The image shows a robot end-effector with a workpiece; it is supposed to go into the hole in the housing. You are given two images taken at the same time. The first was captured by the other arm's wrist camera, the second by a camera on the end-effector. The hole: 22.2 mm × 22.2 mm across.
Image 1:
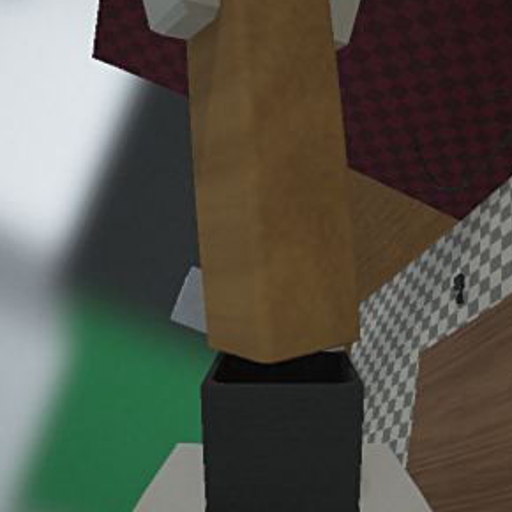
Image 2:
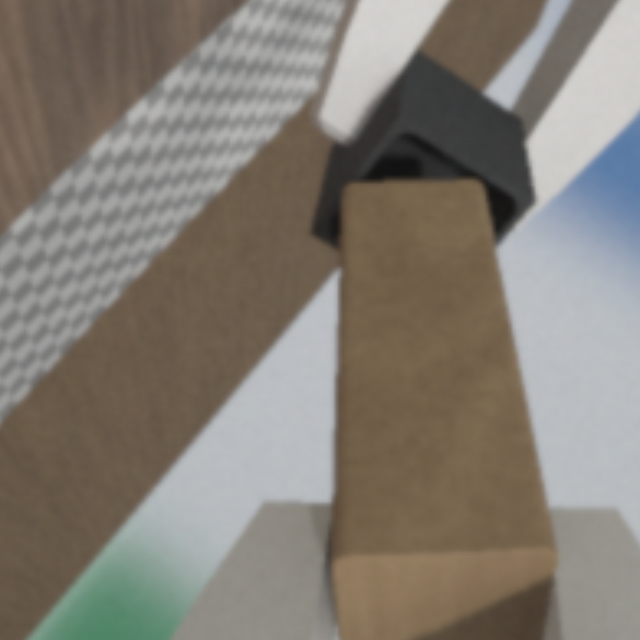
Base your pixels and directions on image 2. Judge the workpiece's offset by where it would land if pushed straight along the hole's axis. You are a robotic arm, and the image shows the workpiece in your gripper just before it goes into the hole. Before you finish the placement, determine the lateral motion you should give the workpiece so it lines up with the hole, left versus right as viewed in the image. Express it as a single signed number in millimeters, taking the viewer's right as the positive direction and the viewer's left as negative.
+1 mm
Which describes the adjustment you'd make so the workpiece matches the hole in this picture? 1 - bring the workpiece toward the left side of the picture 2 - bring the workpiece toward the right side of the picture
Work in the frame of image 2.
2
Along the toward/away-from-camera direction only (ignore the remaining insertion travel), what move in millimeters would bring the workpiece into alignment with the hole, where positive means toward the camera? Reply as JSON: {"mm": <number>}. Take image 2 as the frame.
{"mm": 2}
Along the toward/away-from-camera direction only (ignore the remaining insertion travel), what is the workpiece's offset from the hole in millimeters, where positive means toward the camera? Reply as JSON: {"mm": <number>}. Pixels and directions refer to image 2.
{"mm": -2}
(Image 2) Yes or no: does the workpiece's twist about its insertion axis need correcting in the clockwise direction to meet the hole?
Yes
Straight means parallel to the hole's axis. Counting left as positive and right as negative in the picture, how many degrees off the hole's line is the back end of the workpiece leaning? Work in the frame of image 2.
-4°
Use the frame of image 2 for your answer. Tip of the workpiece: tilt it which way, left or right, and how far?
4° to the right
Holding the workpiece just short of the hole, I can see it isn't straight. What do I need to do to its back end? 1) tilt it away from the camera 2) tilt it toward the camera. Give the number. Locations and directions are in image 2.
2
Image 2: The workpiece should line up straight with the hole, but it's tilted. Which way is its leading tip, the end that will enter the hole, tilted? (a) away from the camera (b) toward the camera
b
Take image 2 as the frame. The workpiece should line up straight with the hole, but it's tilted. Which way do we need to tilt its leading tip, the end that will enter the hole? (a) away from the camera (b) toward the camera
a
